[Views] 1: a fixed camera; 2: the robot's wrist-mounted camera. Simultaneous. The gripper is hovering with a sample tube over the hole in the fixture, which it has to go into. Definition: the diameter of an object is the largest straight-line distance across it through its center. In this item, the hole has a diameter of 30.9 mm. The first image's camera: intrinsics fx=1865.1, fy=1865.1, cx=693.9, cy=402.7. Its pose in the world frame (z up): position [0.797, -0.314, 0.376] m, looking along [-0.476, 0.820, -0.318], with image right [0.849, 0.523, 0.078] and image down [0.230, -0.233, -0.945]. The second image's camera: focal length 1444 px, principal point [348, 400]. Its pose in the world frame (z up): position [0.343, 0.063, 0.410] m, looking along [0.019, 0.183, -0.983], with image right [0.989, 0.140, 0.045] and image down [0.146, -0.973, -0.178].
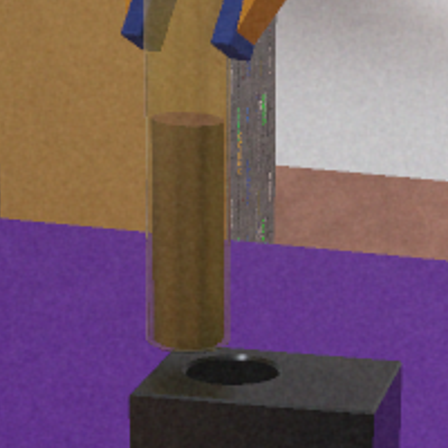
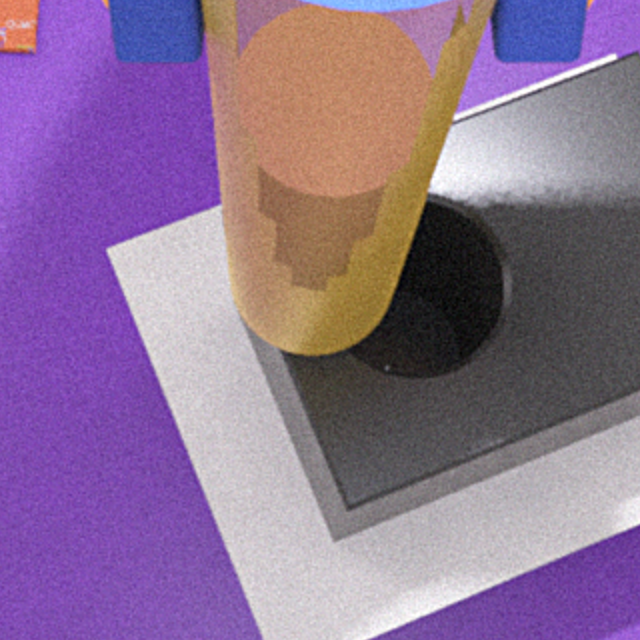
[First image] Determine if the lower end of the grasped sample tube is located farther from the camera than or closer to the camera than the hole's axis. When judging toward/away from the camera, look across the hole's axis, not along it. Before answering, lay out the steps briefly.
The first image: bottom at [188, 342], hole at [232, 369]
The second image: bottom at [311, 275], hole at [415, 283]
Let g be the gap along the axis, d the offset away from the first image's camera, and s the offset to the right in the first image
s ≈ -14.6 mm
In the first image it looks 9.4 mm out along the axis: 0.95 g + 0.31 d = 9.4
In the second image it looks -16.8 mm across the axis (right is positive): -0.84 d + 0.55 s = -16.8
Solving: g = 6.5 mm, d = 10.4 mm
Answer: Farther
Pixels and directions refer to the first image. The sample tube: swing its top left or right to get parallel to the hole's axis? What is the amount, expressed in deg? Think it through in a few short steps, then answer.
Bottom at [188, 342]
50 mm back along its center line: [188, 200]
If it were straight, that would be at [187, 200]
The difference has a component of 1.0 px right
At about 3.09 px/mm, that's 1.0 / 3.09 = 0.3 mm
Its top leans asin(0.3 / 50) = 0° that way
Answer: 0°
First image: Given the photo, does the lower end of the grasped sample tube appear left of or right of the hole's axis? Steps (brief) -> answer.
Bottom at [188, 342], hole at [232, 369]
Gap along the axis ≈ 6.5 mm
Pushed straight in, it lands at [188, 360]
Its miss has a component of 43.7 px left
Scale that way ≈ 3.0 px/mm
Offset = 43.7 / 3.0 = 14.6 mm
Answer: Left
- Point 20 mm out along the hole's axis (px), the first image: [232, 313]
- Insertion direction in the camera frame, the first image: [-0.08, 0.94, 0.32]
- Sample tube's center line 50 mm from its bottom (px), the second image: [323, 177]
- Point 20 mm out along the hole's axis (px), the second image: [427, 251]
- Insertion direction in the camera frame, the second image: [-0.04, 0.18, 0.98]
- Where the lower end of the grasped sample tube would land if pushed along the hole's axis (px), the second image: [310, 285]
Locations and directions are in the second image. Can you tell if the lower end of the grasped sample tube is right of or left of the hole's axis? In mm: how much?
Left, 17.5 mm
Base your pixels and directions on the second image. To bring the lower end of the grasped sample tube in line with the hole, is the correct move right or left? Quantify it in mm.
Right, 17.5 mm
